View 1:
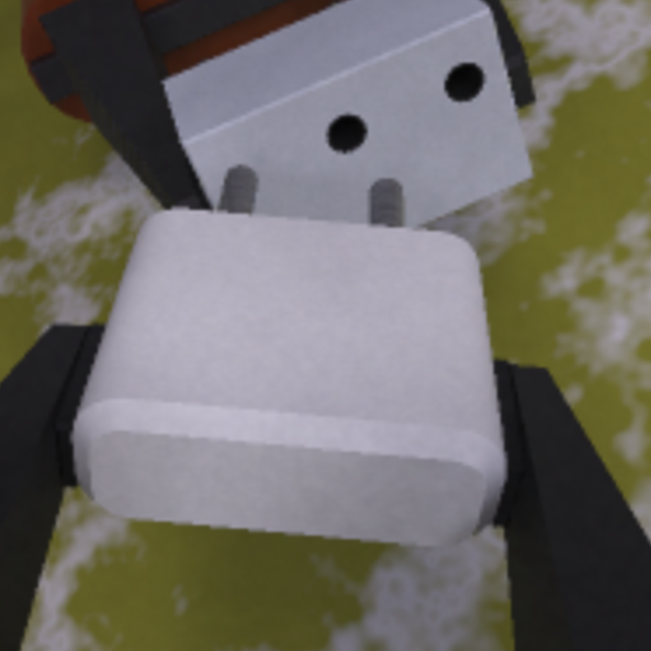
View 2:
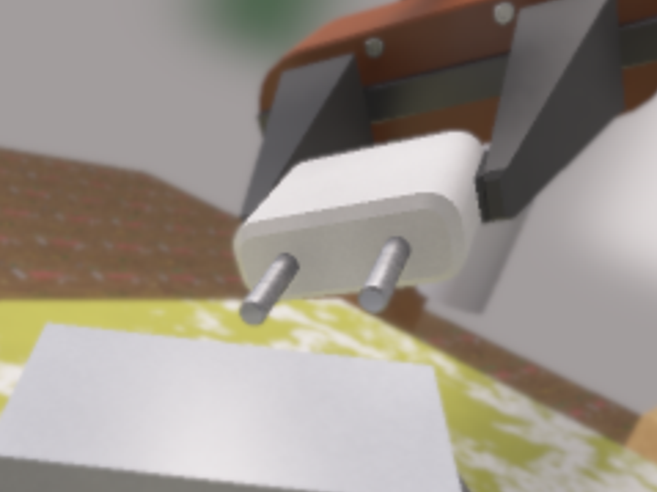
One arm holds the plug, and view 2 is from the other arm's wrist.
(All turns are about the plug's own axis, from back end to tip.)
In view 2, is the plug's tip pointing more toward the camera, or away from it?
toward
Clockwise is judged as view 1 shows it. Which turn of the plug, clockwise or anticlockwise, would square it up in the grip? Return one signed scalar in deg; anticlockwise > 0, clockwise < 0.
0.0
